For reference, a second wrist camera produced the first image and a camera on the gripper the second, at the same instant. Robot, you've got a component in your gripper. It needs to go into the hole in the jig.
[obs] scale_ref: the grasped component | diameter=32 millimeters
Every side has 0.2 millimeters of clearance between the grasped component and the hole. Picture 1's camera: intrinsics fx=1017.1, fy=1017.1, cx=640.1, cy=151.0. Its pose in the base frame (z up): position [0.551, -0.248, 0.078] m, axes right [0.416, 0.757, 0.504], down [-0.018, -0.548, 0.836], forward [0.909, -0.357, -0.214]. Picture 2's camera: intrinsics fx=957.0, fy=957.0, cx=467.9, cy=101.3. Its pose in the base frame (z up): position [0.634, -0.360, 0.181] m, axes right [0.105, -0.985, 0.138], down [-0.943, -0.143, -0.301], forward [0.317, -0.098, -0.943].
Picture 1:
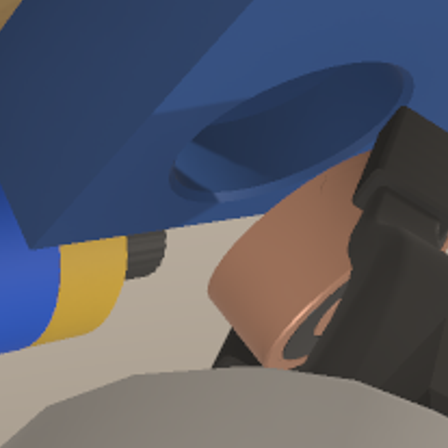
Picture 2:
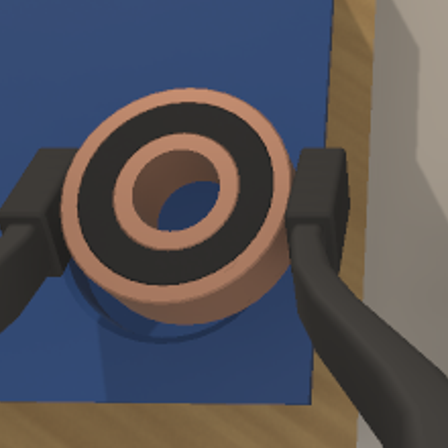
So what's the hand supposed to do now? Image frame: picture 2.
Swing the component's rear end 8° to the right and 8° toward the bottom of the picture, pivoting on its leading end. Move the component 5.6 mm to the left. Then guide it straight in.
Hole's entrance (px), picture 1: (298, 135)
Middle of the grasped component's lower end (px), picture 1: (313, 225)
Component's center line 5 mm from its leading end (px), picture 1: (335, 252)
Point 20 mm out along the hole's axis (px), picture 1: (363, 261)
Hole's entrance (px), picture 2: (171, 233)
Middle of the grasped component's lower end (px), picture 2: (198, 218)
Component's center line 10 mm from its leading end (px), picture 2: (180, 195)
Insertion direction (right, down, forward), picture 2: [-0.14, 0.30, 0.94]
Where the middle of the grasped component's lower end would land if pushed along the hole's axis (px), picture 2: (207, 231)
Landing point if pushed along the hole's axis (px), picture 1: (278, 157)
